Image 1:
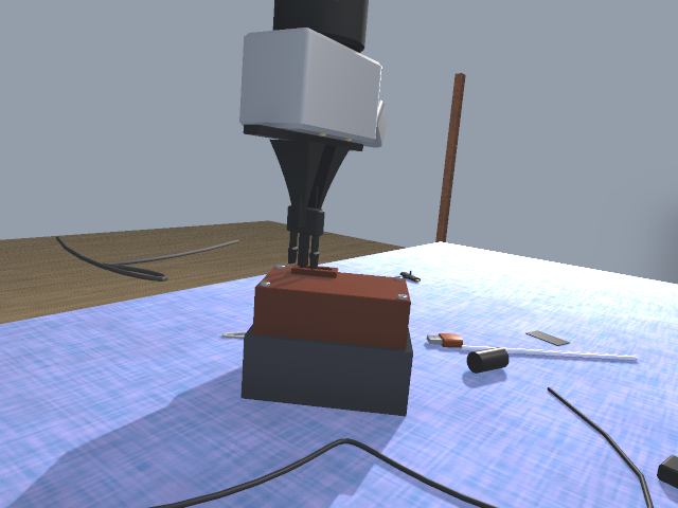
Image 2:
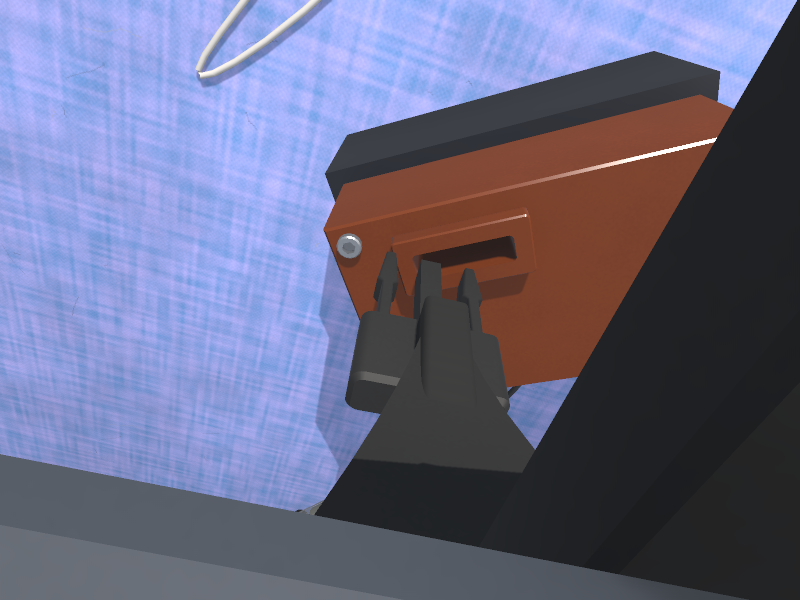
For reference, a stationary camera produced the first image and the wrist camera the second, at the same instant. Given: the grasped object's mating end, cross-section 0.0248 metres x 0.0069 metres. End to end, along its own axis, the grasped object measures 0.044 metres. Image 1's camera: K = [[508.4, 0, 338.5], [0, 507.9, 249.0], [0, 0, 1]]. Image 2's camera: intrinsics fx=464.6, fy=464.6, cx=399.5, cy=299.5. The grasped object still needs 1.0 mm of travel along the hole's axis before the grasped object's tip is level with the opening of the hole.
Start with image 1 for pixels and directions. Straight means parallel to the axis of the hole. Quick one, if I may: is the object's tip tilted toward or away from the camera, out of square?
Away

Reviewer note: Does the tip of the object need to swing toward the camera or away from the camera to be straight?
The tip needs to swing 2° toward the camera.

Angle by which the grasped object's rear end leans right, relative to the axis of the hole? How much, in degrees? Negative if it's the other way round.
0

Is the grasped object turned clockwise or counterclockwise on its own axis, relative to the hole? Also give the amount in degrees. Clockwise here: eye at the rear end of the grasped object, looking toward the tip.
28° clockwise

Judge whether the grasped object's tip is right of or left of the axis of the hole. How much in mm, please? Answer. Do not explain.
9.6 mm left

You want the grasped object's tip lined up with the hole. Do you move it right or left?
right
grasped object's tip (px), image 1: [302, 265]
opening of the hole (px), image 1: [315, 267]
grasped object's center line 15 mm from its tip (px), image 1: [303, 246]
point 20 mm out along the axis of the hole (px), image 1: [317, 241]
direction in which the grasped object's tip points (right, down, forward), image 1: [-0.08, 0.97, 0.22]
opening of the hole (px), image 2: [464, 258]
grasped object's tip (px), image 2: [427, 271]
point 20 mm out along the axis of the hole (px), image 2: [469, 304]
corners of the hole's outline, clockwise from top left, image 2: [411, 256], [513, 234], [517, 260], [418, 280]
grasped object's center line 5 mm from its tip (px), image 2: [427, 283]
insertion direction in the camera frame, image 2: [0.06, -0.56, 0.82]
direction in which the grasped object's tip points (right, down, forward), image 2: [0.05, -0.59, 0.80]
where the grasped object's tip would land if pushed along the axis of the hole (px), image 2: [427, 269]
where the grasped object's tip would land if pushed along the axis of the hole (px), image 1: [302, 266]

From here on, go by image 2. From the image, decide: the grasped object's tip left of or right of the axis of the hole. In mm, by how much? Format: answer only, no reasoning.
9.2 mm left

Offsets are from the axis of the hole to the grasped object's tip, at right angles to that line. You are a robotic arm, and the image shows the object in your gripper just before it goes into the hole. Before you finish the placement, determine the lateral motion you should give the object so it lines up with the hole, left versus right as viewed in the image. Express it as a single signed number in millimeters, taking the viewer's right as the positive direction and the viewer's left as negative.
+9.2 mm
